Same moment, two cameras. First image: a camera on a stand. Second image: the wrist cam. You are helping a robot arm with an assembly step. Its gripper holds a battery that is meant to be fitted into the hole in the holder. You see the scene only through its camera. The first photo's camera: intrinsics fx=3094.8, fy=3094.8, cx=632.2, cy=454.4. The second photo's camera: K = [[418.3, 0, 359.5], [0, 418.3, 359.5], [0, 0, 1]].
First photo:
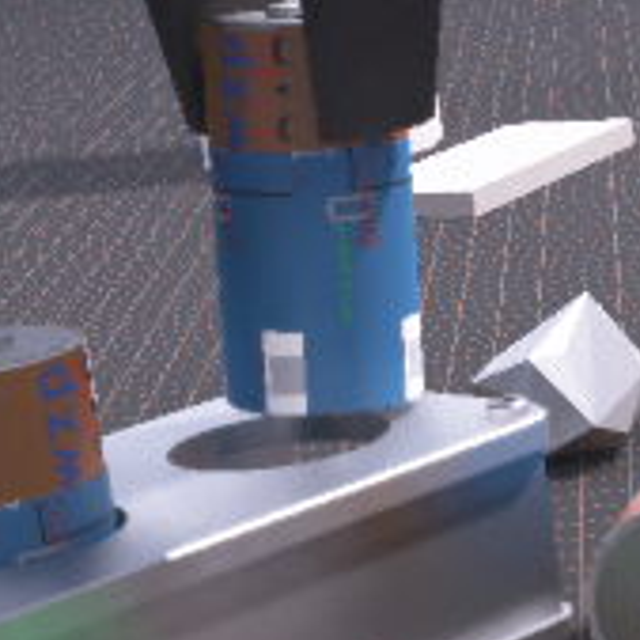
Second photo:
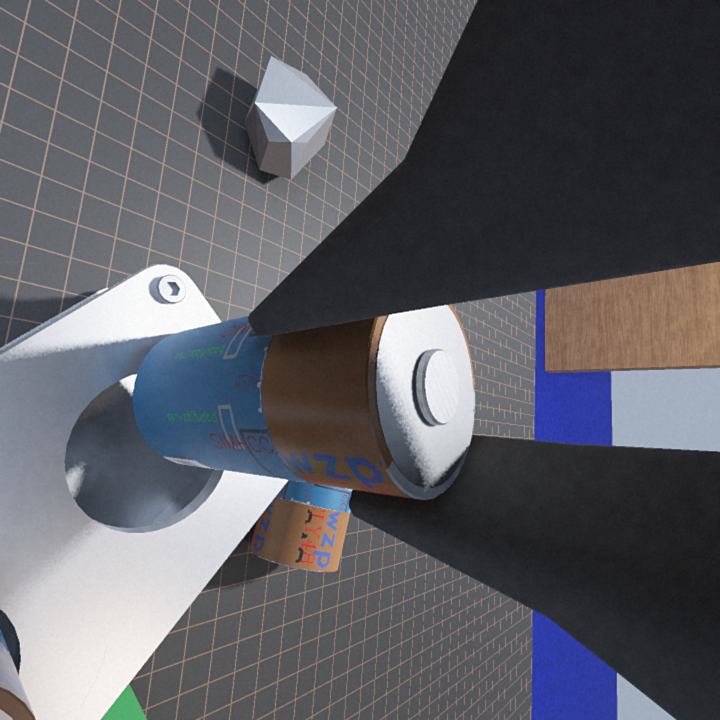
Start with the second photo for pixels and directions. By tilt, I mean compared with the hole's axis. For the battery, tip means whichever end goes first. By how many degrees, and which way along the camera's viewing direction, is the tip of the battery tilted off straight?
4° toward the camera
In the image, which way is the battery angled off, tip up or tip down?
Tip down
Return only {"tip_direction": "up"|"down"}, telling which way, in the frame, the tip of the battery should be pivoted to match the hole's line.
{"tip_direction": "up"}
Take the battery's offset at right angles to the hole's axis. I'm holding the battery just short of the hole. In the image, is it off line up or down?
up
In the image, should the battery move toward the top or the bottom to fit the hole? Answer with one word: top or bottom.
bottom
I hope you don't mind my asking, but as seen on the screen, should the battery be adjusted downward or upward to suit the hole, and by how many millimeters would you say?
Downward, 10.8 mm
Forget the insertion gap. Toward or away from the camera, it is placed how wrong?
Too far away from the camera
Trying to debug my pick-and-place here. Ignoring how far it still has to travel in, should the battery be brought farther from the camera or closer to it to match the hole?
Closer
